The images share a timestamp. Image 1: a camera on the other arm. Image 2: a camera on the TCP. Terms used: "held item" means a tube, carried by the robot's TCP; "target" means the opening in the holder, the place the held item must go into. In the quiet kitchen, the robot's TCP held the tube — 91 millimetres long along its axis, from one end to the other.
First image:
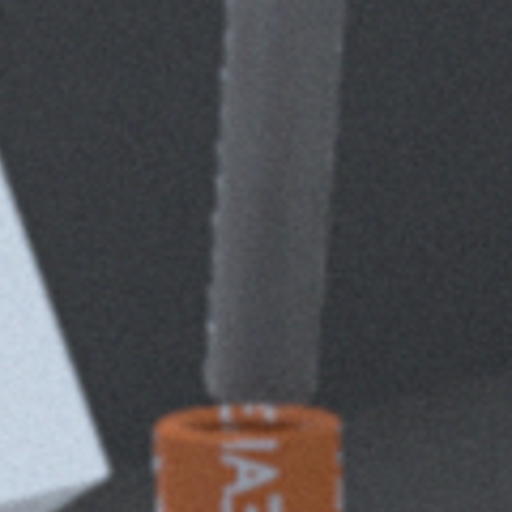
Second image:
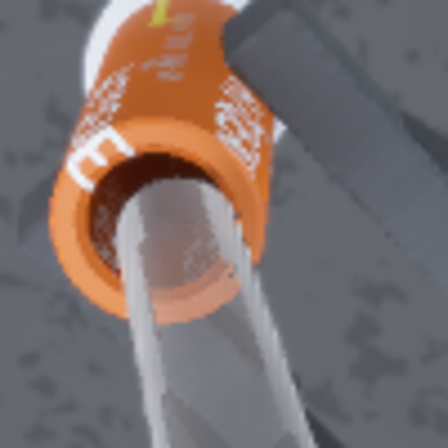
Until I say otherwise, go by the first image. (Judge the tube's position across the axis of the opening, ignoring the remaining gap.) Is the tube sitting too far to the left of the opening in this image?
No
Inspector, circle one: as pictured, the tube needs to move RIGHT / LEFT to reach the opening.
Left
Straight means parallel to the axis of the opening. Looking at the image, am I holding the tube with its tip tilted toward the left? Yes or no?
Yes
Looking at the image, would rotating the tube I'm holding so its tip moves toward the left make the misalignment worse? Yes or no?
Yes
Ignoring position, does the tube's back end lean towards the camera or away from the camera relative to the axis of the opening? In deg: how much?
towards, 6 degrees
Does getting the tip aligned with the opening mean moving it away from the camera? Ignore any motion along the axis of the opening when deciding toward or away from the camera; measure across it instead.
yes
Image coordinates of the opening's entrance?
x=247, y=420
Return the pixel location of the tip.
x=259, y=395
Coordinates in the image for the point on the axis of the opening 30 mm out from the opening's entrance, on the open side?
x=234, y=48
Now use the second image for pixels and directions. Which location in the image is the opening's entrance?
x=157, y=224
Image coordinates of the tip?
x=177, y=234
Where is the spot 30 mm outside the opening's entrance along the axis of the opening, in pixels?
x=124, y=369
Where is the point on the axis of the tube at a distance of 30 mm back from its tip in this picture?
x=217, y=386
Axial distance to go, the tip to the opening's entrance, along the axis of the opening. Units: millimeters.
2.2 mm
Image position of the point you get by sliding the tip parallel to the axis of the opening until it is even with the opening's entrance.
x=179, y=225
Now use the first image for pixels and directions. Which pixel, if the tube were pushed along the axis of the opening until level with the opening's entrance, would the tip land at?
x=260, y=422
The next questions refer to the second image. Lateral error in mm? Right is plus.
1.5 mm
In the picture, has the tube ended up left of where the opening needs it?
No
